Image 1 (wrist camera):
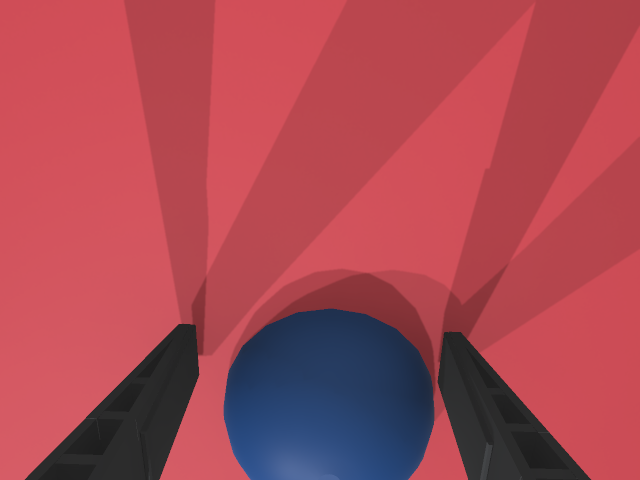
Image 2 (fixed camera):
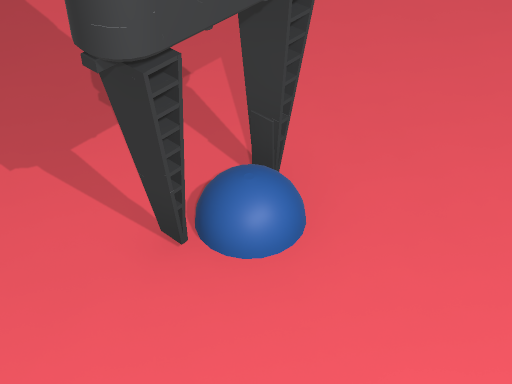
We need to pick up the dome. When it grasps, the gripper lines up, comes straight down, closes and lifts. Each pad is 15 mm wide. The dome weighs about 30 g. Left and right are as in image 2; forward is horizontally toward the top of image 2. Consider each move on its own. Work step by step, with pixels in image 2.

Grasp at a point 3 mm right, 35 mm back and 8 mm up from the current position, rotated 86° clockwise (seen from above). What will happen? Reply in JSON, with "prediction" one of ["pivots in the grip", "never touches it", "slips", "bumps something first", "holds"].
Open fingertips: (178, 210) and (276, 265)
Their height above the table: 12 mm
Way in: clear.
The fingers overlap it by 10 mm from their tips.
They meet a corner or a slope.
That's too steep for friction to hold.
Answer: {"prediction": "slips"}

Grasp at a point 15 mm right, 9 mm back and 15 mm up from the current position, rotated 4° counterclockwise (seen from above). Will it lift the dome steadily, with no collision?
Open fingertips: (208, 224) and (287, 160)
Their height above the table: 19 mm
Way in: clear.
The fingers overlap it by 10 mm from their tips.
They meet a corner or a slope.
That's too steep for friction to hold.
Answer: No
